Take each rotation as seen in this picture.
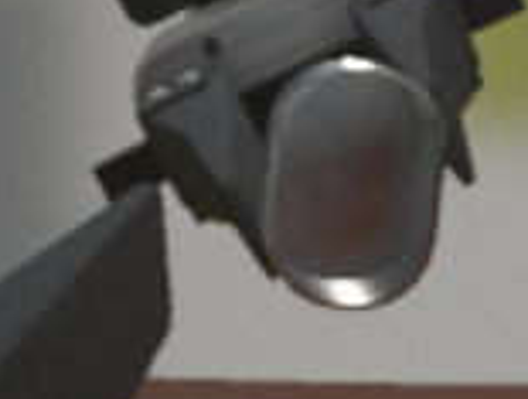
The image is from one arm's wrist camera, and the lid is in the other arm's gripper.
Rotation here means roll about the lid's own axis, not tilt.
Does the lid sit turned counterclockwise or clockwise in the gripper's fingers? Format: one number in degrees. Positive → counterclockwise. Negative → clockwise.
-32
